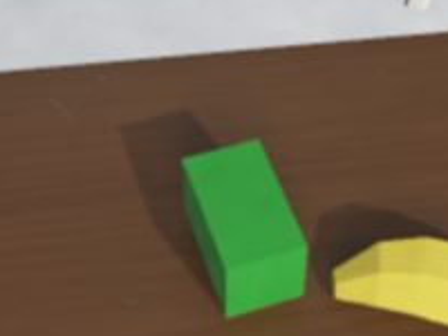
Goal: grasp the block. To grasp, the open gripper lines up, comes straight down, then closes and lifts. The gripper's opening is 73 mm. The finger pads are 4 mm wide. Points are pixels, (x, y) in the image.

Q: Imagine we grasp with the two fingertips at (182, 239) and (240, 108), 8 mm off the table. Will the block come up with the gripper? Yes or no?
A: No
